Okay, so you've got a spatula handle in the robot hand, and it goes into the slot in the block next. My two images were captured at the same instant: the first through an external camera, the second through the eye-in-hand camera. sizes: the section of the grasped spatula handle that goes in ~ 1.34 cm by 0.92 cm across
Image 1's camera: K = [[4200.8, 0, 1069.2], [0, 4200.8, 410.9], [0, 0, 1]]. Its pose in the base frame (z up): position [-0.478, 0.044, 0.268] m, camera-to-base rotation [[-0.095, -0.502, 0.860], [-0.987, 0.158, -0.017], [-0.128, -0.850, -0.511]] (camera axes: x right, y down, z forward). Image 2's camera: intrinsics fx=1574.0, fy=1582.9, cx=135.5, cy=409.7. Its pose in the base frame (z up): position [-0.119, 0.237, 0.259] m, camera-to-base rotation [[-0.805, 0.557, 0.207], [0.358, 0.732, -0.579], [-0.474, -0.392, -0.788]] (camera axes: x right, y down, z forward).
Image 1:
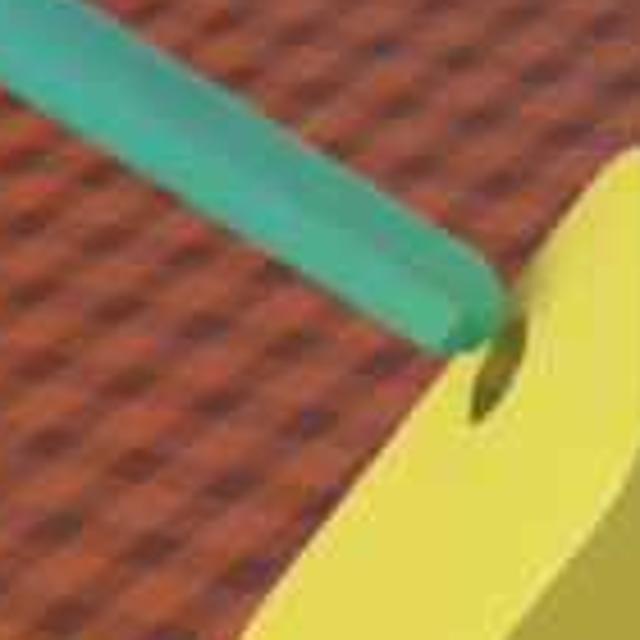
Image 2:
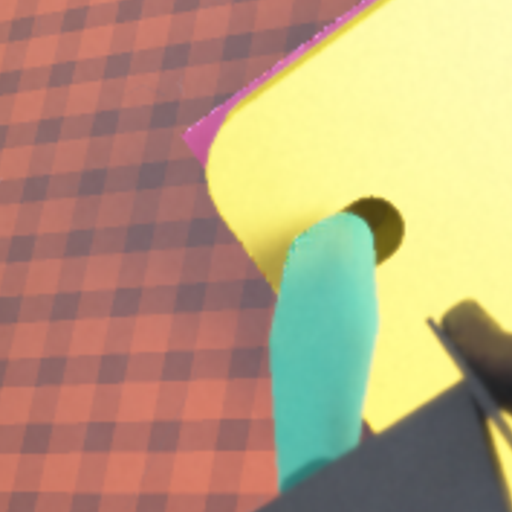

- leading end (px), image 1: (488, 324)
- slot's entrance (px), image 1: (498, 369)
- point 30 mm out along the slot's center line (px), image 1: (239, 216)
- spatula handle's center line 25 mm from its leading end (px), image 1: (275, 190)
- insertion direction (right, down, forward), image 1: [0.79, 0.49, 0.37]
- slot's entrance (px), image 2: (359, 238)
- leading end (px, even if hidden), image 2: (330, 247)
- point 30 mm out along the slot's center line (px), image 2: (371, 268)
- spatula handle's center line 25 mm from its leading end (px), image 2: (328, 278)
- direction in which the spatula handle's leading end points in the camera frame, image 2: [0.13, -0.27, 0.96]
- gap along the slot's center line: 2.5 mm
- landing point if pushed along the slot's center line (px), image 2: (329, 245)
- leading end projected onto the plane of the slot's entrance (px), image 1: (509, 336)
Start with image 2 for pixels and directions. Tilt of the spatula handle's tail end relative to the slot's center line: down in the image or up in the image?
down
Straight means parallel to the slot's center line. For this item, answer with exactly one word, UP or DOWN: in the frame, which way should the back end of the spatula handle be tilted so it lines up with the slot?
UP
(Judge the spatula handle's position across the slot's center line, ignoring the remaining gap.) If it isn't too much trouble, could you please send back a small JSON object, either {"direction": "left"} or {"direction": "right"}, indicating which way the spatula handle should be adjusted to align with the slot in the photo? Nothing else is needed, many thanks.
{"direction": "right"}
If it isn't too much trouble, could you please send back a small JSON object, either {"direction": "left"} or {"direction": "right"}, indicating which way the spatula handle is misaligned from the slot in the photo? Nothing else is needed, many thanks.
{"direction": "left"}
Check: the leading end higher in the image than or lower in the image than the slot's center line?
lower
